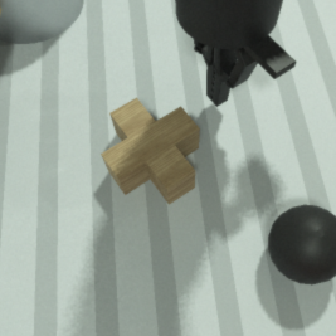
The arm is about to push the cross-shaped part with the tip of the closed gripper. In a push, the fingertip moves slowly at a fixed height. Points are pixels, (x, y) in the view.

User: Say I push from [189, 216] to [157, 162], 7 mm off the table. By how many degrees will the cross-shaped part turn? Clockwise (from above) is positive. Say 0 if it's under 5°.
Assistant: 0

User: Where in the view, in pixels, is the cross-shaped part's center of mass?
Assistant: [152, 150]

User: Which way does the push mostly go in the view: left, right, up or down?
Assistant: up
